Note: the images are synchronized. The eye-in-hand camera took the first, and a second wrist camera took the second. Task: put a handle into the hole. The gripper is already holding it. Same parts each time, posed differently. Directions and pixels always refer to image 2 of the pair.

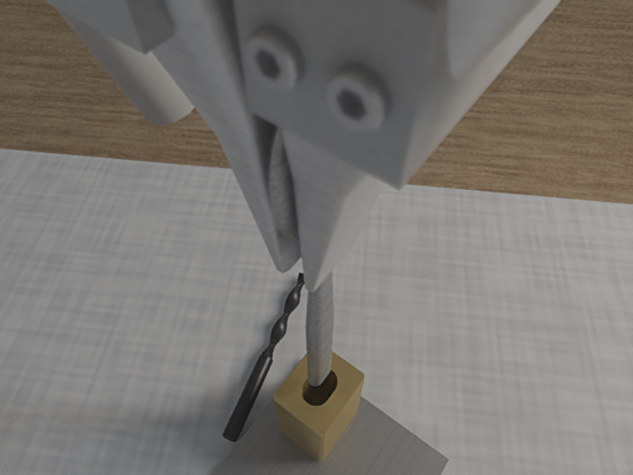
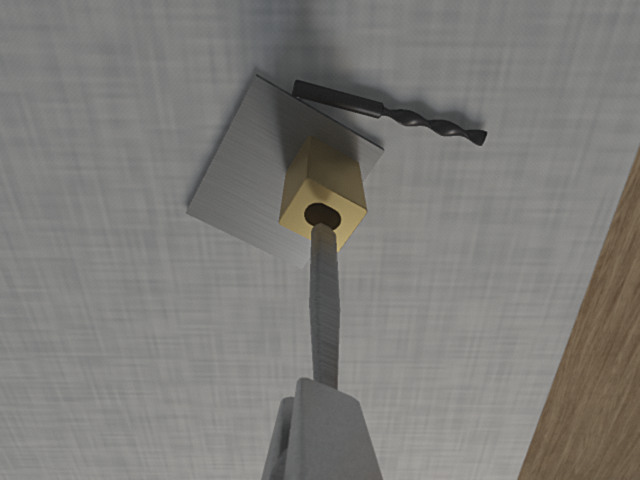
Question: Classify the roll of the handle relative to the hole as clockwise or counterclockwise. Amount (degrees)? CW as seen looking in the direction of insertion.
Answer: 0 deg
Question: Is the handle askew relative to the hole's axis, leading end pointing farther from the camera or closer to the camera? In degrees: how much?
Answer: 0 deg
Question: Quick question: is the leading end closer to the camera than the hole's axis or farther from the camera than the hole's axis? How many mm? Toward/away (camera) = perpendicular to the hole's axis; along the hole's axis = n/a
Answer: 0 mm
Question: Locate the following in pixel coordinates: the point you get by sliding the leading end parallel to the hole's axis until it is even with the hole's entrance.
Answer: [323, 216]

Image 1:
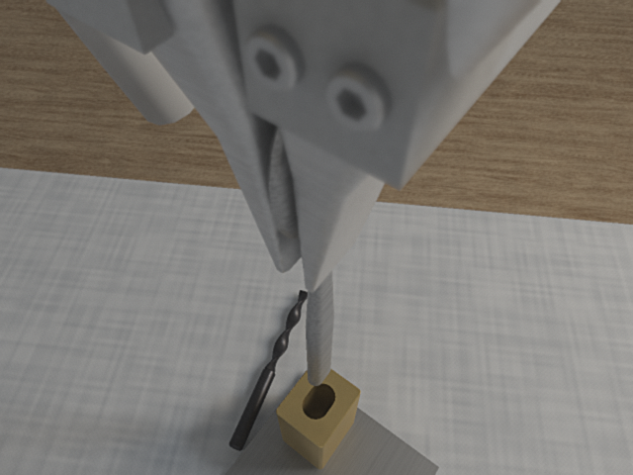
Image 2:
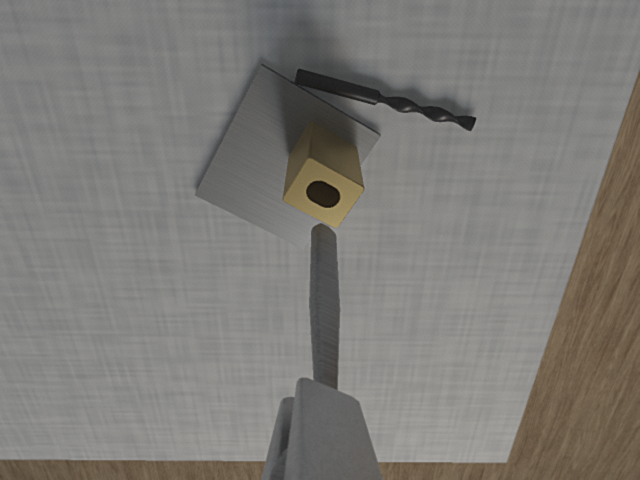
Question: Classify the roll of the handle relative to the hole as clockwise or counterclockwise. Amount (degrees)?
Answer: 0 deg
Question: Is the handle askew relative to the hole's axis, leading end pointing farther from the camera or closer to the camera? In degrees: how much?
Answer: 0 deg
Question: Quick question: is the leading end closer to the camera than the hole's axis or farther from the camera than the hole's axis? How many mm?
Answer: 0 mm
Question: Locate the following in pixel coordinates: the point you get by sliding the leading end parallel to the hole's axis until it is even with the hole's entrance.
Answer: [323, 194]

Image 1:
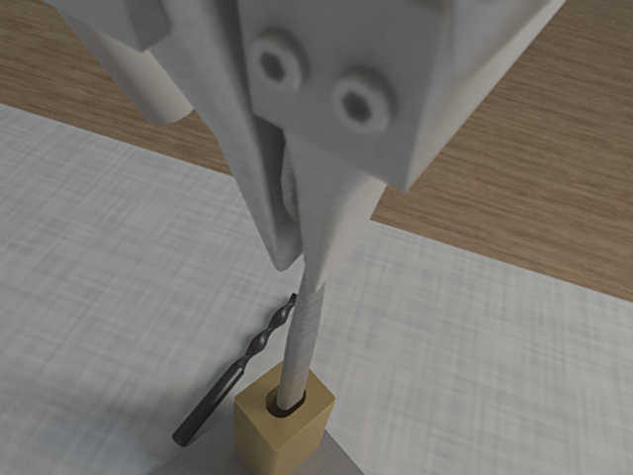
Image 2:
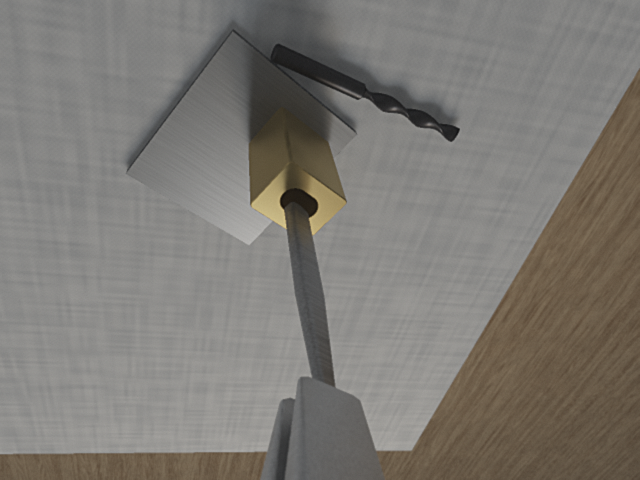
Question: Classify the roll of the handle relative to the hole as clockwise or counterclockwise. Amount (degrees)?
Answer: 0 deg
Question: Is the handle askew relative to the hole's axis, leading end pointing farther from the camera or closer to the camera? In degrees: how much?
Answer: 0 deg
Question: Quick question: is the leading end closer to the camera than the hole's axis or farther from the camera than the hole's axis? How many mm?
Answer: farther, 1 mm
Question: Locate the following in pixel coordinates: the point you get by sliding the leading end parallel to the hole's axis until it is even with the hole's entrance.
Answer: [295, 207]

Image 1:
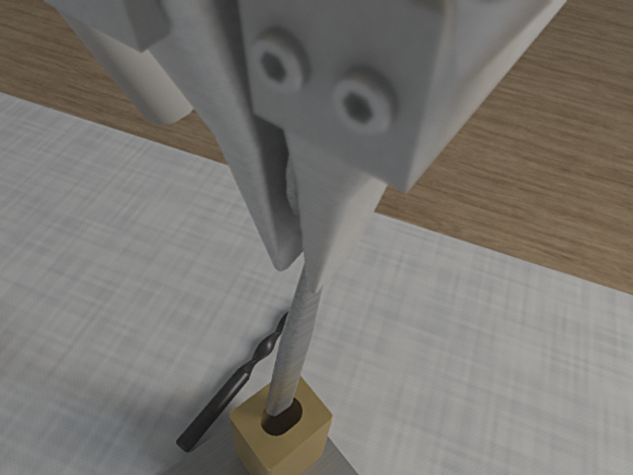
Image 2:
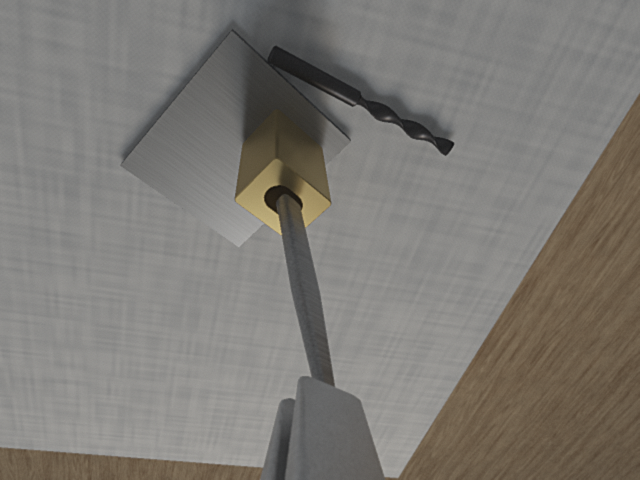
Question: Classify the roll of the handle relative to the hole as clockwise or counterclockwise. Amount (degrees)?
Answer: clockwise, 1 deg
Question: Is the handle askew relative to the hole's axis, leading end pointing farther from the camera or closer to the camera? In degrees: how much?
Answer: closer, 5 deg
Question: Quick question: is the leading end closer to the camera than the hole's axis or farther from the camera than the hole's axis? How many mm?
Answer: closer, 2 mm
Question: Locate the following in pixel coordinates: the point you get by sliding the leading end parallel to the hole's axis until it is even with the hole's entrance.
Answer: [287, 197]

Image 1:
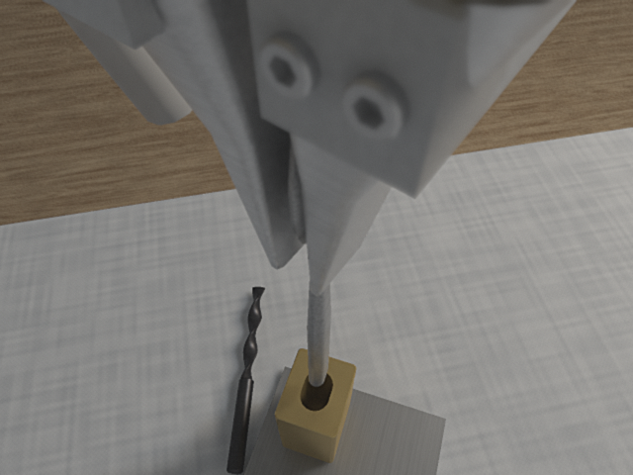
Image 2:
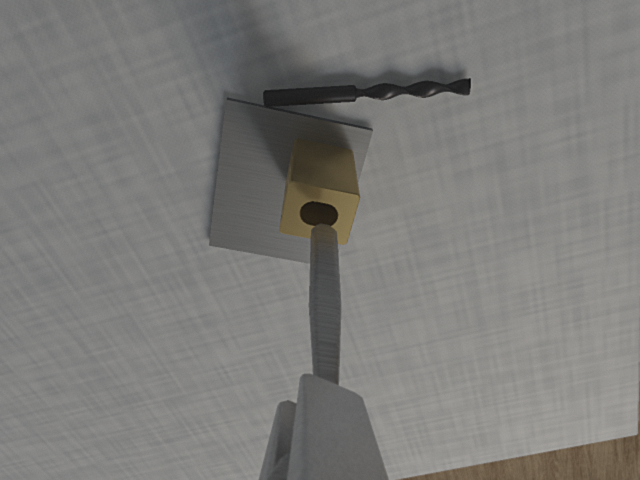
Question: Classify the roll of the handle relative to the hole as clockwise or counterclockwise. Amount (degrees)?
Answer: 0 deg
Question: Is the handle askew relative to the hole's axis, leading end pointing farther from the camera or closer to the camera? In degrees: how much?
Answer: 0 deg
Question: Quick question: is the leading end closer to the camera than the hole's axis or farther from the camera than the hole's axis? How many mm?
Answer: 0 mm
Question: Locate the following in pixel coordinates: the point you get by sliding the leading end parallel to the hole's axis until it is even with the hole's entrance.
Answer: [323, 215]
